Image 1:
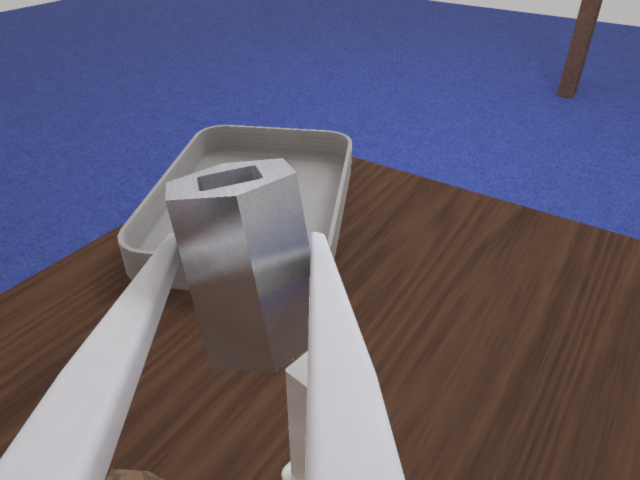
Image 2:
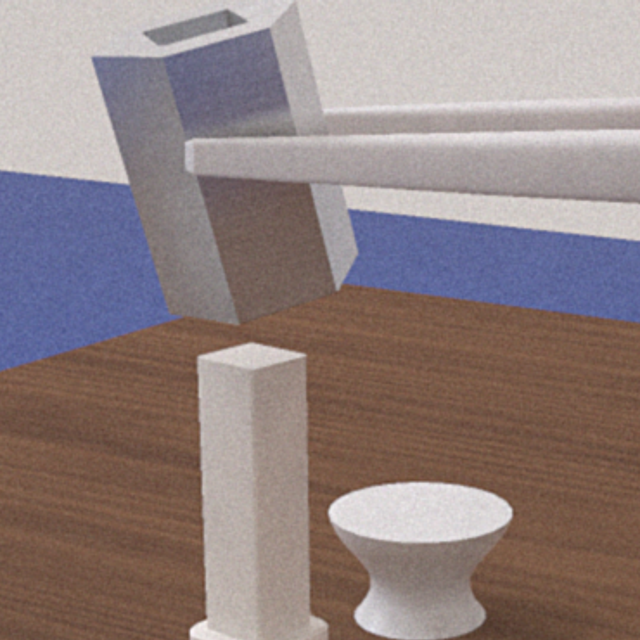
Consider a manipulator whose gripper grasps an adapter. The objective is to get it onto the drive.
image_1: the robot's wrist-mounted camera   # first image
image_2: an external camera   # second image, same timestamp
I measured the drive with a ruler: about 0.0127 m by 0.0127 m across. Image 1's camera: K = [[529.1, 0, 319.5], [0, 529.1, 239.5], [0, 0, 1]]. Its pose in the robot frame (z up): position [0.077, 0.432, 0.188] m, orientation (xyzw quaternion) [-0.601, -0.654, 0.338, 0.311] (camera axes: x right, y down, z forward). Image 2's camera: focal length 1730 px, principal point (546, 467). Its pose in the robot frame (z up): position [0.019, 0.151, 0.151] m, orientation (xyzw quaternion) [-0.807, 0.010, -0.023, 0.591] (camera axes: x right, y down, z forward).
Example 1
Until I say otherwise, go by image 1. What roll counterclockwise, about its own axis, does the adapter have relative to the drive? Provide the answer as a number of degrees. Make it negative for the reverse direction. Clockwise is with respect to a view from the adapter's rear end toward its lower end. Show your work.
Across its lower end, its midline runs from (209, 352) to (317, 323)
Matched to the drive, that would run from (220, 366) to (303, 312)
So it's rolled about 32° clockwise
Answer: -32

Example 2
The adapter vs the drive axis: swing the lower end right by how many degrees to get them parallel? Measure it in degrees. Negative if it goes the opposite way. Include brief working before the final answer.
Lower end at (264, 337)
30 mm back along its center line: (238, 220)
If it were straight, that would be at (255, 233)
The difference has a component of 19.1 px left
At about 4.77 px/mm, that's 19.1 / 4.77 = 4.0 mm
Its rear end leans asin(4.0 / 30) = 8° that way, so its lower end points right
Answer: -8

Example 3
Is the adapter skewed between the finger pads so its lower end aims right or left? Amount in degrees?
Right, 9°

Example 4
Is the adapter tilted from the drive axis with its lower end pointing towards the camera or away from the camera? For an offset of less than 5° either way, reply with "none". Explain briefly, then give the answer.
Lower end at (264, 337)
30 mm back along its center line: (238, 220)
If it were straight, that would be at (255, 233)
The difference has a component of 18.6 px away from the camera
At about 2.64 px/mm, that's 18.6 / 2.64 = 7.0 mm
Its rear end leans asin(7.0 / 30) = 13° that way, so its lower end points towards the camera
Answer: Towards

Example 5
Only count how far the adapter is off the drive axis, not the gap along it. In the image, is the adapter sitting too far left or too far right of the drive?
Left

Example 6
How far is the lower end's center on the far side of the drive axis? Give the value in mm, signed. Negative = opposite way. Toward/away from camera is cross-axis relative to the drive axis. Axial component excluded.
-1.9

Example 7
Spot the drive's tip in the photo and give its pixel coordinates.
(318, 368)

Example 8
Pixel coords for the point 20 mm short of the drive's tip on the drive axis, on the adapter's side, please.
(318, 311)

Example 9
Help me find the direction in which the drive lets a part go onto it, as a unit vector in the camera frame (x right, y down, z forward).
[0.00, 0.82, 0.58]

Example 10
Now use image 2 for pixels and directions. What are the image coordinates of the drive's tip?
(252, 356)

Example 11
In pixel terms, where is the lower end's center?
(265, 284)

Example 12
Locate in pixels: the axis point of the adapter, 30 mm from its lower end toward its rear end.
(212, 93)

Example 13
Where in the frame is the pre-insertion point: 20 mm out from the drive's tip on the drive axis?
(248, 232)

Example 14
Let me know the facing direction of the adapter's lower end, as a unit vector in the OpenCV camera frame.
[0.18, 0.87, 0.46]

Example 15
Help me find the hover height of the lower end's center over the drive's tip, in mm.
14.3 mm

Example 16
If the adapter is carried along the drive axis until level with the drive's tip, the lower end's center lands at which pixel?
(267, 376)

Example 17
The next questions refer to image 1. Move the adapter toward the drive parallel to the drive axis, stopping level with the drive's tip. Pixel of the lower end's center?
(267, 377)
